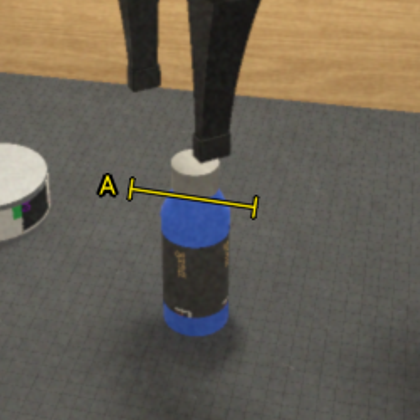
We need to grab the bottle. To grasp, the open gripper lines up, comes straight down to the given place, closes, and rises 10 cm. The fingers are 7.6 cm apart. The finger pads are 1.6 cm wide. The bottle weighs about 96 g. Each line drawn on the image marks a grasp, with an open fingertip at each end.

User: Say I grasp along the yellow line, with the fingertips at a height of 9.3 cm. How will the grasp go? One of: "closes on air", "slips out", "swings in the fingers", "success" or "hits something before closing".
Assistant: success
